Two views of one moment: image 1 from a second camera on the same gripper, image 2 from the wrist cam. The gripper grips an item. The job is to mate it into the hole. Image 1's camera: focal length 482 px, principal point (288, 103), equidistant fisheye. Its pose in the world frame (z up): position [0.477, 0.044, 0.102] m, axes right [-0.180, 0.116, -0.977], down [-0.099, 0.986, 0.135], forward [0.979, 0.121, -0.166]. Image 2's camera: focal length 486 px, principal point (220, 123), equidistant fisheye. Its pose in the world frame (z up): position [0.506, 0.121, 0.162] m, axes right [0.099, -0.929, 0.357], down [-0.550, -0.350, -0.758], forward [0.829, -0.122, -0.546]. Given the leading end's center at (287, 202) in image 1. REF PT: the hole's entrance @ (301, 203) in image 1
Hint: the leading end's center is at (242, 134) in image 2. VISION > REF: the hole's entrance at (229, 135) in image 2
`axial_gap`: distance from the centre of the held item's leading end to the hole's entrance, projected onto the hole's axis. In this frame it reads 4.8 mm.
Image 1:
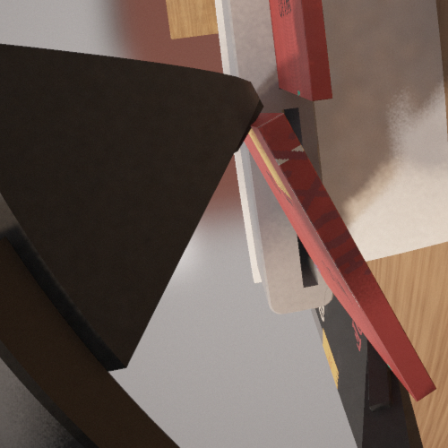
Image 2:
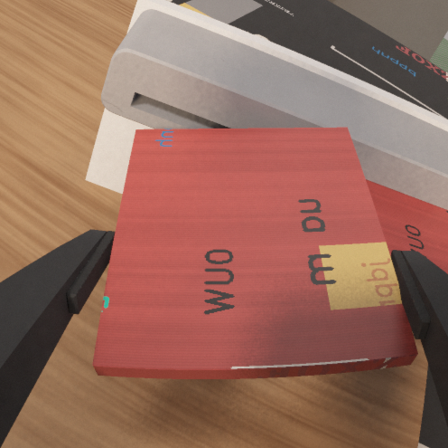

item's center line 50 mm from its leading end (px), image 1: (323, 241)
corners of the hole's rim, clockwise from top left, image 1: (281, 109), (298, 107), (318, 284), (303, 287)
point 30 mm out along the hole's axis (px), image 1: (322, 233)
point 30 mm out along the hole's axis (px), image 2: (220, 199)
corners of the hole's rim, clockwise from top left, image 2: (134, 91), (324, 163), (316, 175), (130, 106)
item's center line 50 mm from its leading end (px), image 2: (252, 267)
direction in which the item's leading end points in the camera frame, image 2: [-0.01, -0.59, 0.81]
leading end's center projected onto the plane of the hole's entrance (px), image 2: (243, 125)
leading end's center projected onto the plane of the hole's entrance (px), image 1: (284, 198)
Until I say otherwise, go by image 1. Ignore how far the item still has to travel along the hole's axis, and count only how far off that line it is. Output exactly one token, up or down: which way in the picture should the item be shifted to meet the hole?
down
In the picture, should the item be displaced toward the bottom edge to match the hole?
Yes
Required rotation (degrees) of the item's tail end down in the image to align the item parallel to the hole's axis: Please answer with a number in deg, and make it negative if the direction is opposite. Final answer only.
7
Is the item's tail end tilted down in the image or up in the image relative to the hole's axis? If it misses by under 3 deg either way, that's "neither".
up
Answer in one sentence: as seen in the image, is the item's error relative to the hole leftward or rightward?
Its error is leftward.
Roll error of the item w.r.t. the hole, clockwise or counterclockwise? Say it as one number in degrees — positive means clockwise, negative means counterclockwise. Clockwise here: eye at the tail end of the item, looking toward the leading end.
-21
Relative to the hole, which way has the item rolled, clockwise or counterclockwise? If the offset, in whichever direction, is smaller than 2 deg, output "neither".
counterclockwise
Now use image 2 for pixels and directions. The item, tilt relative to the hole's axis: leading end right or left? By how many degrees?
left, 6 deg
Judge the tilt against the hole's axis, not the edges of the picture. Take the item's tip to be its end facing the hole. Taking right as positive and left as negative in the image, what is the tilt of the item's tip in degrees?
-6°
